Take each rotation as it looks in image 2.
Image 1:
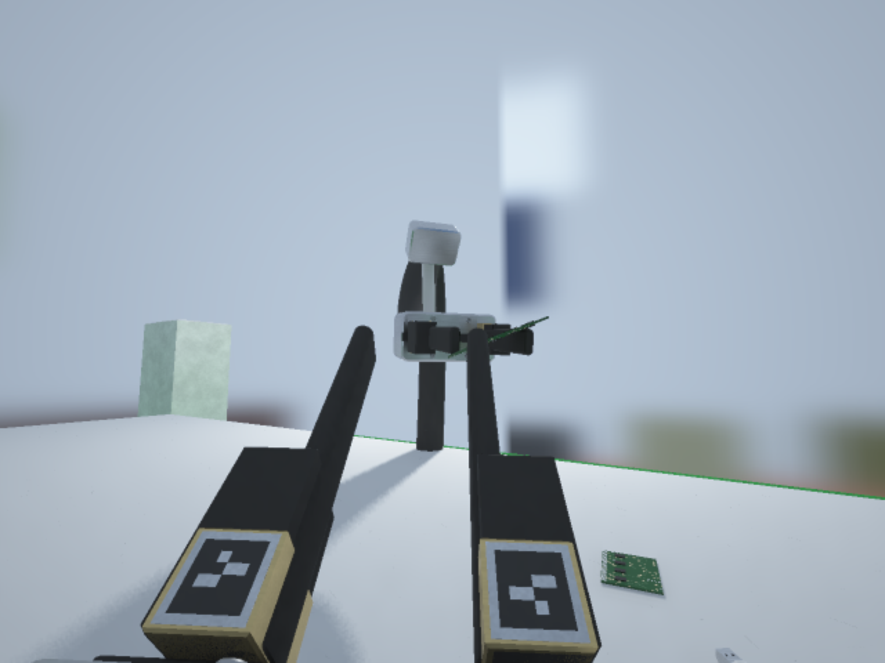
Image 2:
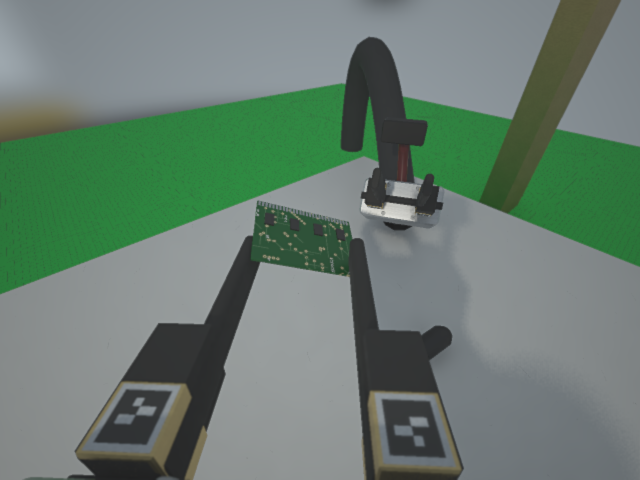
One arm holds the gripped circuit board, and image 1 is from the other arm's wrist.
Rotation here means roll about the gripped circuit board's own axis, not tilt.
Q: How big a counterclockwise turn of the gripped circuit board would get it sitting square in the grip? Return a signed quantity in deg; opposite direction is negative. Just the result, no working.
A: 21

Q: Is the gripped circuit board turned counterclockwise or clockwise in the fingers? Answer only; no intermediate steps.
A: Clockwise
